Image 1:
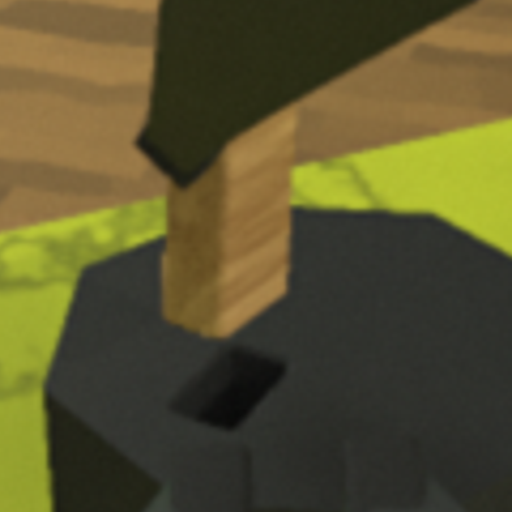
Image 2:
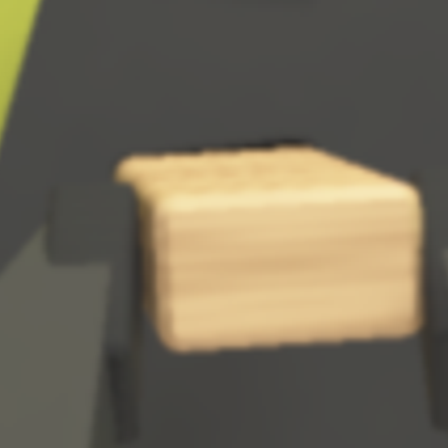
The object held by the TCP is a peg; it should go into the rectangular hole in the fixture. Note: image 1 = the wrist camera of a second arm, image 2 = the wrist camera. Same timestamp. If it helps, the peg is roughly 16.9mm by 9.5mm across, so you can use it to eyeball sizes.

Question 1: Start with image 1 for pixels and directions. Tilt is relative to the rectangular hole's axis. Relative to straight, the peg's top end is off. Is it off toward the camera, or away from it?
away
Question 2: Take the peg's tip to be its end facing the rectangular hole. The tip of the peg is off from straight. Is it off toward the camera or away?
toward
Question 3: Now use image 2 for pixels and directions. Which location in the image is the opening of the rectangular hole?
(218, 205)
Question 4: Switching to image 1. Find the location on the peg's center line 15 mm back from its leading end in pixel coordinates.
(229, 204)
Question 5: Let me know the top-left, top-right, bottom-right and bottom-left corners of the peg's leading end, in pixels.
(168, 322), (230, 278), (281, 294), (220, 340)
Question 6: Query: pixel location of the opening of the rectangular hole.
(231, 385)
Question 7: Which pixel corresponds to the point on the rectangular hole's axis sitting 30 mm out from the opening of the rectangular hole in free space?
(232, 190)
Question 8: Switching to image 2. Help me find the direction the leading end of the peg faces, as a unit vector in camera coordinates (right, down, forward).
[-0.11, 0.00, 0.99]
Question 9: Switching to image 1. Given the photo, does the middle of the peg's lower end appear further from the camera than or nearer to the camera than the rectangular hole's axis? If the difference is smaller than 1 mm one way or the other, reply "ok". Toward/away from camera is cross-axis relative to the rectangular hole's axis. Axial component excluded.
ok
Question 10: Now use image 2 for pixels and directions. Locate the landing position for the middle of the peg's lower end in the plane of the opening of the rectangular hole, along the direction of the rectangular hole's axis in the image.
(217, 195)
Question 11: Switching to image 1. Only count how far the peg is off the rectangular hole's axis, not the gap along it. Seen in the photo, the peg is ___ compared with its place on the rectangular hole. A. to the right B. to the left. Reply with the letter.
B
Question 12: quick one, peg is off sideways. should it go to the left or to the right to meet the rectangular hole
to the right
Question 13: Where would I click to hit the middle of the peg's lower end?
(225, 308)
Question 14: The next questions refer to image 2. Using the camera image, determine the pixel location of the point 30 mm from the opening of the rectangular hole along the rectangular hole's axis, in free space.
(230, 253)
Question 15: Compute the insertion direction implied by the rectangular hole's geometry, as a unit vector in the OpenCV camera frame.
[-0.02, -0.02, 1.00]
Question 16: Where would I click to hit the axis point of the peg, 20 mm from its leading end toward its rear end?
(255, 239)
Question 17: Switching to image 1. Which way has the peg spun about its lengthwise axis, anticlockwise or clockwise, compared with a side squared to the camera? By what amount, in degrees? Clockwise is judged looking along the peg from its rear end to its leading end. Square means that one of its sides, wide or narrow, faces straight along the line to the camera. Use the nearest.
31° clockwise
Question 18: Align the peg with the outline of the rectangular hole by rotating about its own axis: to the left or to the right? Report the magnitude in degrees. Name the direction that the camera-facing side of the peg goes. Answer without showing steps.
4° right
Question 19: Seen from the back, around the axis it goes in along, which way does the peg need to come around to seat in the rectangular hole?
Counterclockwise
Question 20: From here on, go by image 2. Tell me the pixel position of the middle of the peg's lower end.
(221, 212)
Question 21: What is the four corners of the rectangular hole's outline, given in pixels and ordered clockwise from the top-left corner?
(114, 160), (310, 137), (323, 250), (127, 273)
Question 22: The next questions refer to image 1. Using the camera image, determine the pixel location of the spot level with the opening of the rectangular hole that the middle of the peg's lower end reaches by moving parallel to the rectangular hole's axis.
(225, 383)
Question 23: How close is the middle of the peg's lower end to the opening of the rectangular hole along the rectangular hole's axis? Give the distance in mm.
12.1 mm
